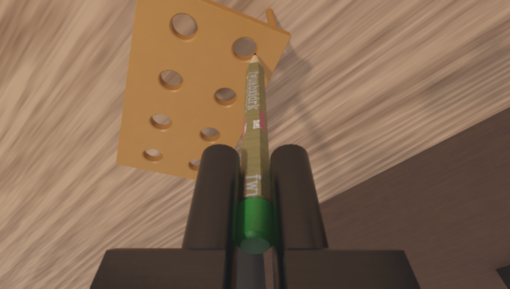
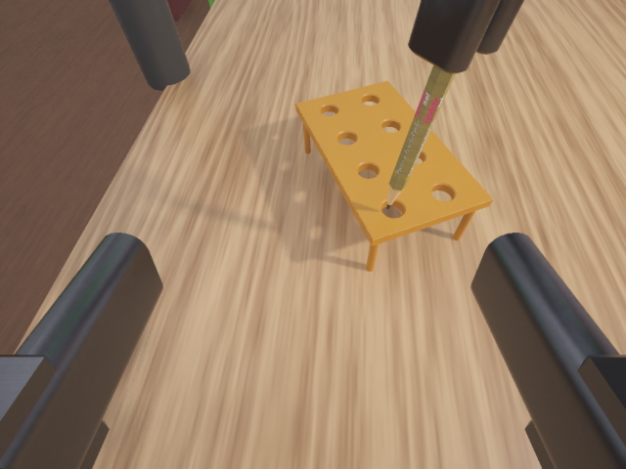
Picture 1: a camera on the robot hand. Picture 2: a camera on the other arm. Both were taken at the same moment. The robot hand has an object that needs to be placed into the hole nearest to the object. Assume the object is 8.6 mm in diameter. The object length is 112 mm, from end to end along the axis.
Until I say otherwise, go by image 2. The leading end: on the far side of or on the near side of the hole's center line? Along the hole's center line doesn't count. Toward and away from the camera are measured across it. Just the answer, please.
Near side
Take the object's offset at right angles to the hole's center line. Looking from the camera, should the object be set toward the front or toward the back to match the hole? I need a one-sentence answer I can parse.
It should be set toward the back.
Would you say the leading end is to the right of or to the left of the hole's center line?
Left
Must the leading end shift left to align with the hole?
No
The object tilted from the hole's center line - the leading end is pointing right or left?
Left
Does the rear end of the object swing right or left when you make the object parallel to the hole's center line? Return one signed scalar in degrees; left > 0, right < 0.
6
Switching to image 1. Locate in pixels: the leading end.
[254, 53]
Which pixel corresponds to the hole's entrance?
[244, 50]
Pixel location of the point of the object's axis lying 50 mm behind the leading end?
[254, 102]
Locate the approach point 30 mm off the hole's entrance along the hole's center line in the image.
[246, 80]
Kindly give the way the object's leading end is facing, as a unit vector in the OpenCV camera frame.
[0.00, -0.62, 0.78]
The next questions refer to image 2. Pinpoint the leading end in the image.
[387, 209]
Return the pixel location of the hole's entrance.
[392, 208]
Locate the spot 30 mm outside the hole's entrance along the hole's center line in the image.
[402, 169]
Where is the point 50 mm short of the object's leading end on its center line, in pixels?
[416, 138]
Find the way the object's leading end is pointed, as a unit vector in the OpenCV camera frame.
[-0.07, 0.54, 0.84]
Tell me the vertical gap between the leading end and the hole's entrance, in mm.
3 mm
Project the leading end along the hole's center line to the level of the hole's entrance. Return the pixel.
[386, 212]
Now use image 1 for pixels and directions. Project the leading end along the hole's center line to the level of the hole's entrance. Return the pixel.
[254, 50]
